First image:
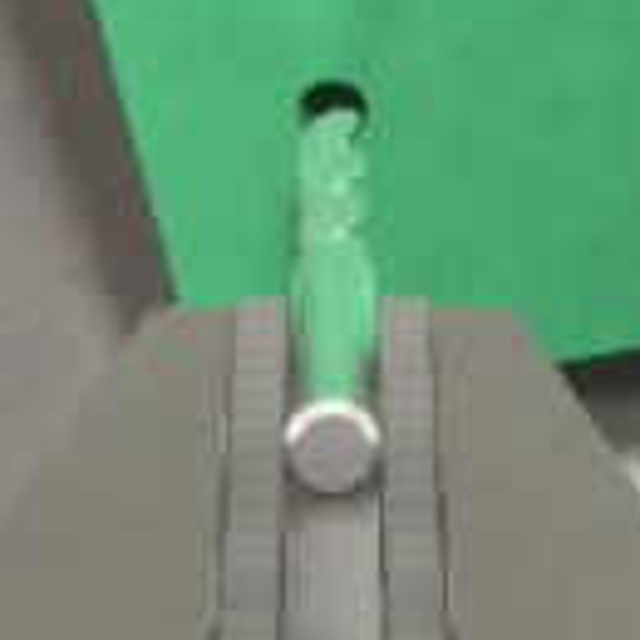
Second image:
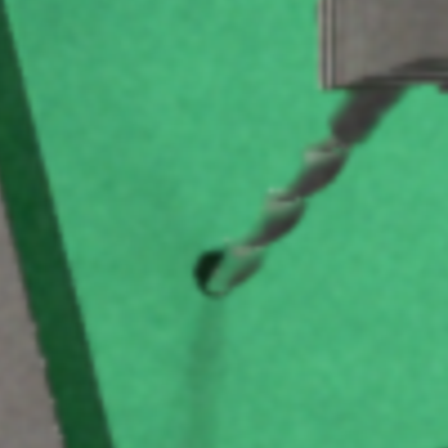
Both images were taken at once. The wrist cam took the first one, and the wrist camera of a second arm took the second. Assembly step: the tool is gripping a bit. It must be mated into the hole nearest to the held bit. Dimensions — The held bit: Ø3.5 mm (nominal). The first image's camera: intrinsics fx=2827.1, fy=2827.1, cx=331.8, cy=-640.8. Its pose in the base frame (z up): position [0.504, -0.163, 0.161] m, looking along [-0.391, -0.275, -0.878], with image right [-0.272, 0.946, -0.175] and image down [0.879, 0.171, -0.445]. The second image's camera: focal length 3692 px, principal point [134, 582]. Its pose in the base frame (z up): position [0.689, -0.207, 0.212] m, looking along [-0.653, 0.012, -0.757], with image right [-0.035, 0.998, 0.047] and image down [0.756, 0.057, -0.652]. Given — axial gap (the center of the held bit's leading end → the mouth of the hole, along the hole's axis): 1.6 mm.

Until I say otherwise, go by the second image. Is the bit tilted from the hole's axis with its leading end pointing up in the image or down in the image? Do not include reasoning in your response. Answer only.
Down

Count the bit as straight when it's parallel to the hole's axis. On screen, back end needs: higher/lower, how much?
Lower, 20°

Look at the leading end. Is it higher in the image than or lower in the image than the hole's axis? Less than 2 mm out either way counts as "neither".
neither

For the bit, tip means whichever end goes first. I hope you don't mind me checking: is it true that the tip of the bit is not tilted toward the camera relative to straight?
No

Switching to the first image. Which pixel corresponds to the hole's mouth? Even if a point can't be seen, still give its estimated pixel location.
[332, 111]

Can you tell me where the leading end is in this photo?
[332, 134]

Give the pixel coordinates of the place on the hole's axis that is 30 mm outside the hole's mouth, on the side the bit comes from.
[316, 480]

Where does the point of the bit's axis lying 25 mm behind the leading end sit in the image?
[332, 257]

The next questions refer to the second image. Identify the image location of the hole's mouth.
[216, 273]

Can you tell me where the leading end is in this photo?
[223, 278]

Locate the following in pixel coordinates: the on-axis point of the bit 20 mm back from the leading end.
[309, 173]

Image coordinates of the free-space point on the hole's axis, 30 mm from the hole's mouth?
[351, 254]

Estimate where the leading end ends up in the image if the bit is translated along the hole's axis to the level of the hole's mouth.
[216, 279]

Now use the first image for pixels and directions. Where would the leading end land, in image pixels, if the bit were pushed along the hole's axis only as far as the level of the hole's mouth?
[332, 118]
